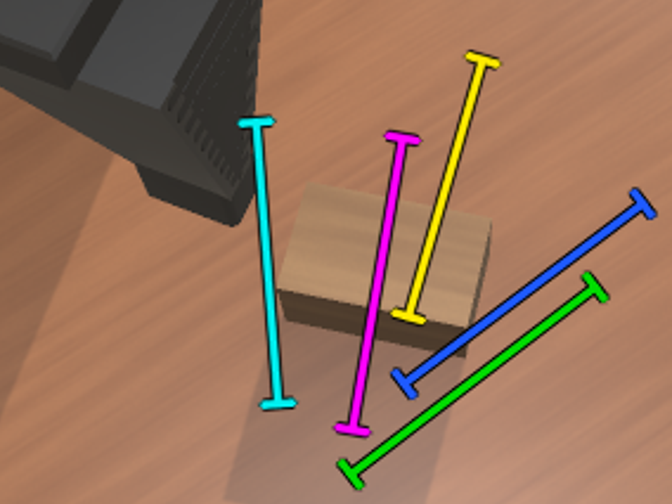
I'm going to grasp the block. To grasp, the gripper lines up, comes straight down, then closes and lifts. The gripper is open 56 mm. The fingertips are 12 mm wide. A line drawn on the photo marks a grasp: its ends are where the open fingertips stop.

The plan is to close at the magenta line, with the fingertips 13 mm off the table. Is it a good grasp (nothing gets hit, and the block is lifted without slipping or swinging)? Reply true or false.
true
